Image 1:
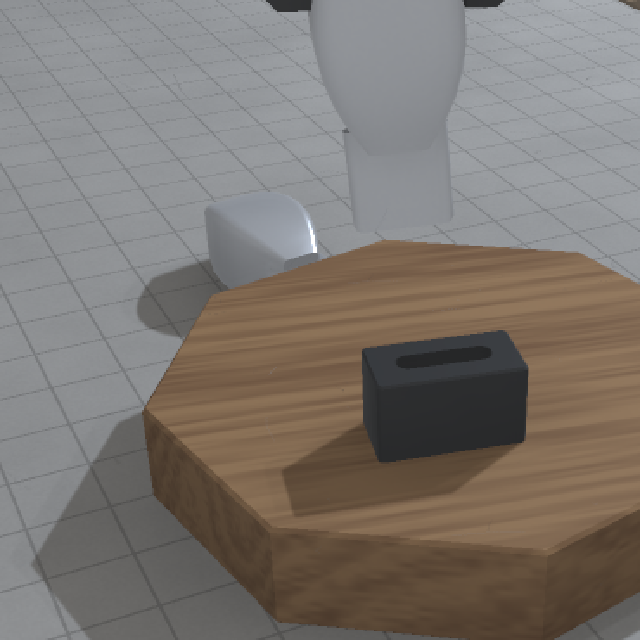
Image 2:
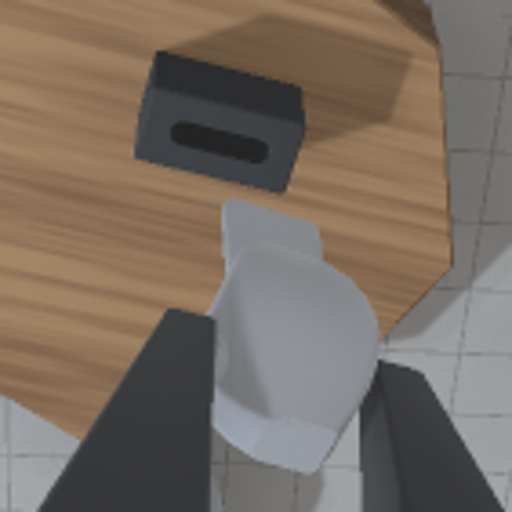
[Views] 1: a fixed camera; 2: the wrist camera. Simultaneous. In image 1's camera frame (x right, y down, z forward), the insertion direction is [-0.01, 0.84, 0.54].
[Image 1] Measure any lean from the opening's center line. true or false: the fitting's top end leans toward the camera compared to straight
false
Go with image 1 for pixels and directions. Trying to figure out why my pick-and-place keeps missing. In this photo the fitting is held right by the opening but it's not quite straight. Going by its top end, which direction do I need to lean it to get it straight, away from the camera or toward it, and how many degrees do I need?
Toward the camera, 4°
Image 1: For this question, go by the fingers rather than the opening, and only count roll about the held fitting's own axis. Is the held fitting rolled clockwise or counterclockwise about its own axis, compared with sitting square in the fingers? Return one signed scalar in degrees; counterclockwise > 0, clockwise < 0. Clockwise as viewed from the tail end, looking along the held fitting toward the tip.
-7
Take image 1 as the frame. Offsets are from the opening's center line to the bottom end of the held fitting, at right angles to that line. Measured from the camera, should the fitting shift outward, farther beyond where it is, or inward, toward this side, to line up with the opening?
Outward
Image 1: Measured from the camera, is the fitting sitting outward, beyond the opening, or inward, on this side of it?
Inward
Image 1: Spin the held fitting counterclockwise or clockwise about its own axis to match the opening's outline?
counterclockwise
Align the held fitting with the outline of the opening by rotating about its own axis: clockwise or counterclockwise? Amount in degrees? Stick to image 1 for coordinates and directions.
counterclockwise, 7 deg
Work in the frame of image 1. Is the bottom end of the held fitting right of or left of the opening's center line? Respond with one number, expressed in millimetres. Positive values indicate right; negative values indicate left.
-6.3
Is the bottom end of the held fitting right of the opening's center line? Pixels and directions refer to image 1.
no
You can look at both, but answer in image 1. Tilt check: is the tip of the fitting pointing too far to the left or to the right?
right
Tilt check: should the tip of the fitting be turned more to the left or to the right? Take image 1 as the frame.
left
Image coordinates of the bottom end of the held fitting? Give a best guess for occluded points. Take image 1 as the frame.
(404, 224)
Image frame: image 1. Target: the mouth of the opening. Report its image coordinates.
(444, 357)
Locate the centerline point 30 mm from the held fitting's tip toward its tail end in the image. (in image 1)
(385, 28)
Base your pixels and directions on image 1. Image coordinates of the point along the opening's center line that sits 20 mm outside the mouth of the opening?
(444, 249)
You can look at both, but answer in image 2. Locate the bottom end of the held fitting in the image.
(270, 219)
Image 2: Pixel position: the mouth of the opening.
(219, 142)
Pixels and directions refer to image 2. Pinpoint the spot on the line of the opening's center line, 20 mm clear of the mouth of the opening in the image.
(220, 201)
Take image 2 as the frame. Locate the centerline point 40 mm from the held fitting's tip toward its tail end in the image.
(288, 394)
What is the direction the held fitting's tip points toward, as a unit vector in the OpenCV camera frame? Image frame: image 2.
[-0.07, -0.61, 0.79]
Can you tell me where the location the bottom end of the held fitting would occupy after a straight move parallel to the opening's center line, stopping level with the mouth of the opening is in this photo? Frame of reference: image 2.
(265, 139)
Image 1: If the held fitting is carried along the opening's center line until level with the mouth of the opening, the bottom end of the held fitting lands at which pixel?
(406, 370)
